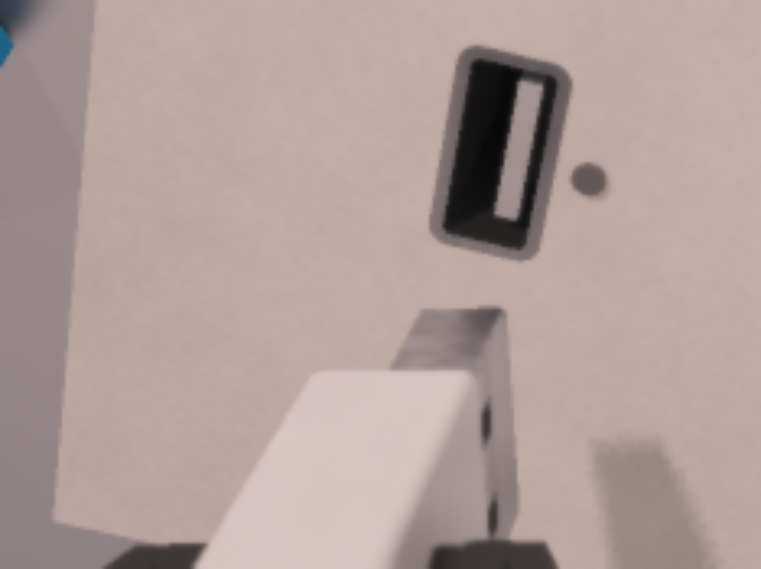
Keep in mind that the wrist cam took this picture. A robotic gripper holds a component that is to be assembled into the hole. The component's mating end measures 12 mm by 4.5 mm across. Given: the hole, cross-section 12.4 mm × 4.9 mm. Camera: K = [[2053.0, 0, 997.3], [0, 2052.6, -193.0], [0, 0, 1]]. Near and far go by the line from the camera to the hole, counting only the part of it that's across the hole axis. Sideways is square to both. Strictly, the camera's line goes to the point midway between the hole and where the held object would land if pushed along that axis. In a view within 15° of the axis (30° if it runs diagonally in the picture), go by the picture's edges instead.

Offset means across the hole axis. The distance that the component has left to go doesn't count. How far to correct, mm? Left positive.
4.0 mm

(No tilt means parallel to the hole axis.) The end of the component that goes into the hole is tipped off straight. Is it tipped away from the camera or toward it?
away

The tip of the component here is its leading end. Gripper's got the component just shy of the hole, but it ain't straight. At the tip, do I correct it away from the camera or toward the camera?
Toward

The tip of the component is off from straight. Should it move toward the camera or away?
toward

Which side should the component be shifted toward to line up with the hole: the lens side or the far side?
the lens side

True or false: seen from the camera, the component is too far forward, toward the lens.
False

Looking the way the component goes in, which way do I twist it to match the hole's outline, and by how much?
Clockwise, 15°

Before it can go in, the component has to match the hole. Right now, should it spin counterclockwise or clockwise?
clockwise
